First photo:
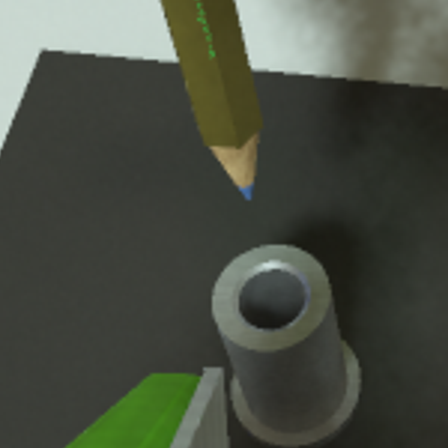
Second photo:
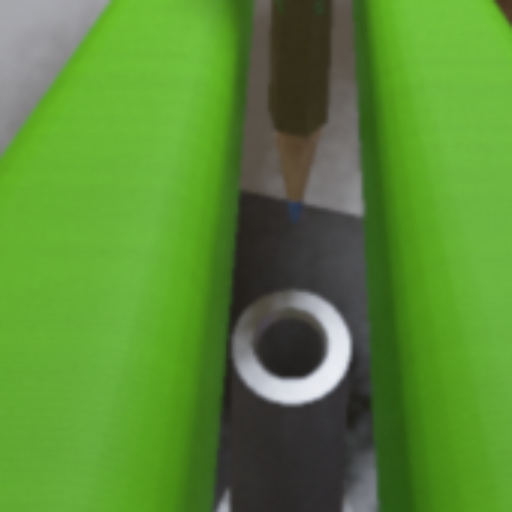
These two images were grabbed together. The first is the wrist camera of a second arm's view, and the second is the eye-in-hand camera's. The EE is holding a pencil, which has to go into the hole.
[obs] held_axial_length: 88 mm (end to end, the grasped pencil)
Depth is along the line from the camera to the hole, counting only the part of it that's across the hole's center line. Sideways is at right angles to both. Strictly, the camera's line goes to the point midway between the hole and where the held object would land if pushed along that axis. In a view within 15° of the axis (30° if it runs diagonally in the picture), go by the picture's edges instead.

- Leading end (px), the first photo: (249, 196)
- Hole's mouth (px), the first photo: (271, 296)
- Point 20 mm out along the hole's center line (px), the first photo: (250, 223)
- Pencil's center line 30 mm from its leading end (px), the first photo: (207, 39)
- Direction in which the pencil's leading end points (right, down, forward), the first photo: [-0.02, 0.62, 0.78]
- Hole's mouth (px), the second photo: (291, 342)
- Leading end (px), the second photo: (294, 220)
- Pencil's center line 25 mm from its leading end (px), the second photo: (300, 46)
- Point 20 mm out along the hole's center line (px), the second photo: (295, 209)
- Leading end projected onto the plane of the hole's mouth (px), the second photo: (290, 364)
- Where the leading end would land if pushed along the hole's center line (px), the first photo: (271, 276)
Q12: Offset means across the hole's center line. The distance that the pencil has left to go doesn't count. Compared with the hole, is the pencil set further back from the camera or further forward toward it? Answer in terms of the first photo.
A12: Further back
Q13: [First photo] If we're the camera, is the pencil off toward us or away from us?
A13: away from us
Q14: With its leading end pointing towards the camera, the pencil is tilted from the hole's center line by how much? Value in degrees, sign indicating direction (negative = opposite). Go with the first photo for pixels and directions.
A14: +2.4
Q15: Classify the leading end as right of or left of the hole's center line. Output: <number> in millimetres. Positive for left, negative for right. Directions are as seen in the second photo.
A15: 0.0
